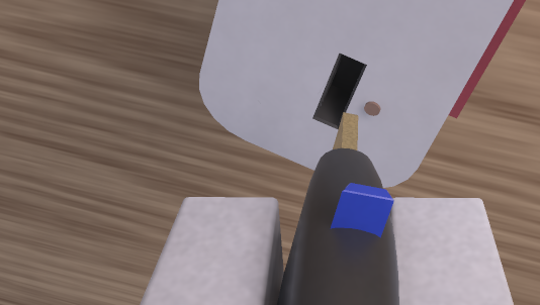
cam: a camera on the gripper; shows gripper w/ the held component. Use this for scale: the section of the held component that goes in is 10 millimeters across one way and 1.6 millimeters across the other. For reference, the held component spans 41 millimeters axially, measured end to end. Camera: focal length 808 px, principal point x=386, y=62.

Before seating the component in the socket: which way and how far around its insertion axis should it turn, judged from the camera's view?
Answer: clockwise 5°
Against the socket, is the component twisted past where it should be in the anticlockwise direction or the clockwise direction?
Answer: anticlockwise
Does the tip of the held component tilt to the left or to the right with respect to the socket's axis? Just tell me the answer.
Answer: left
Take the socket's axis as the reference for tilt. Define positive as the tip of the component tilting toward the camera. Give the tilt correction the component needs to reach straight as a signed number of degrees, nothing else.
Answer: 8
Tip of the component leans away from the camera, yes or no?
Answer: Yes
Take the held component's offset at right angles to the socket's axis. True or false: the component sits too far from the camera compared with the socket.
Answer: False
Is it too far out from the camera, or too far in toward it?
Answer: Too far in toward the camera, 4 mm.
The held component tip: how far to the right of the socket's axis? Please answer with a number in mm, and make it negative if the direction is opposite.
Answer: 3
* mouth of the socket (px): x=338, y=92
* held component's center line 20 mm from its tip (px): x=332, y=294
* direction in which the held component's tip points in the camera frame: [-0.01, -0.56, 0.83]
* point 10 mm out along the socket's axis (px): x=313, y=147
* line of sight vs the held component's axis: 40°
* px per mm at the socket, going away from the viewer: 5.9
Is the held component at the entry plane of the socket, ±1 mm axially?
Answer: no
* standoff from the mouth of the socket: 13 mm
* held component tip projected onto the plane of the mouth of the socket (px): x=369, y=76
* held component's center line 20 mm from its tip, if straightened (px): x=277, y=298
